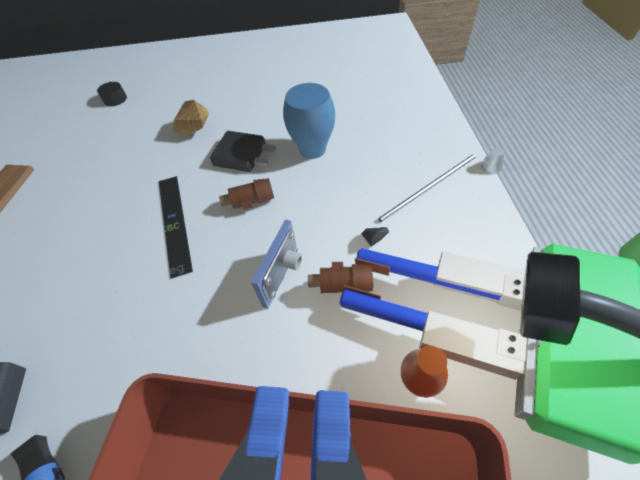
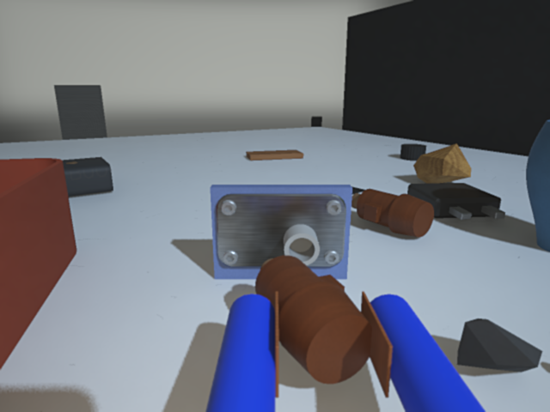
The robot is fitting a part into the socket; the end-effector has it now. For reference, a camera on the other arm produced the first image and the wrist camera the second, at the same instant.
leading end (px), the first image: x=308, y=280
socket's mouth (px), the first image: x=298, y=262
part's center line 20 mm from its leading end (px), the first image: x=333, y=279
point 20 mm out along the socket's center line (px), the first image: x=322, y=269
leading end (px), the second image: x=272, y=270
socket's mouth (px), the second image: x=301, y=249
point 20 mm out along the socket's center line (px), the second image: x=305, y=272
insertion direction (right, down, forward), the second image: [0.00, -0.29, 0.96]
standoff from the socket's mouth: 12.5 mm
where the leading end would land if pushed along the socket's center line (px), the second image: x=272, y=256
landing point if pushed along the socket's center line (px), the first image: x=293, y=276
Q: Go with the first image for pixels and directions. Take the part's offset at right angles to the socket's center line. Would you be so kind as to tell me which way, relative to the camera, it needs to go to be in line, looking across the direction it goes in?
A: Away from the camera
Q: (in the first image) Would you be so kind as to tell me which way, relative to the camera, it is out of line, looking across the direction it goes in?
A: Toward the camera
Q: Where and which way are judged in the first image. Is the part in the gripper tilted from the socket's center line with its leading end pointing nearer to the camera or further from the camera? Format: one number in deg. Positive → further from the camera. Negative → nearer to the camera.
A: -9
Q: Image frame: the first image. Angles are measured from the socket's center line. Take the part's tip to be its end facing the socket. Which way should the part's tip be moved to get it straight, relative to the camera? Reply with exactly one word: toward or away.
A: away
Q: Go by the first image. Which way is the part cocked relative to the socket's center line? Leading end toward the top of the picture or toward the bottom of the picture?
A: down
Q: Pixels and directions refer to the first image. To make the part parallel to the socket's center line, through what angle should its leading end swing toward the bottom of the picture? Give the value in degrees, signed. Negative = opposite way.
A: -19
